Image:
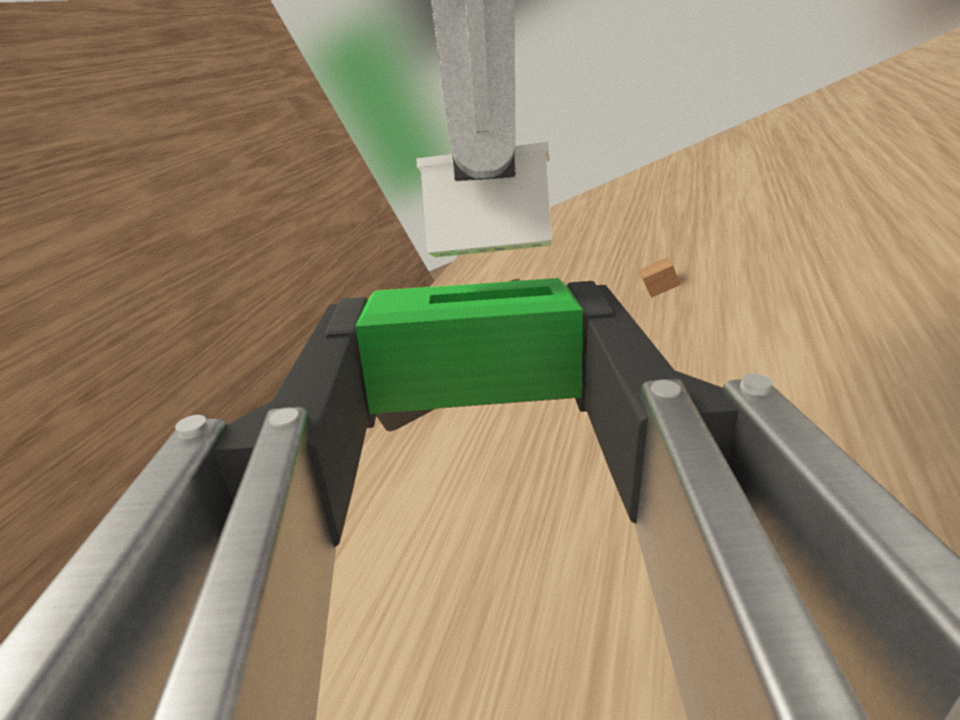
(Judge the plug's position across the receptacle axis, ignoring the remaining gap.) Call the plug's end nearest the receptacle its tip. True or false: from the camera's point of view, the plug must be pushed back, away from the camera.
False
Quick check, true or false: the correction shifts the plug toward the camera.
True
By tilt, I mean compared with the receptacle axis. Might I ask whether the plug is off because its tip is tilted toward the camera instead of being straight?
Yes
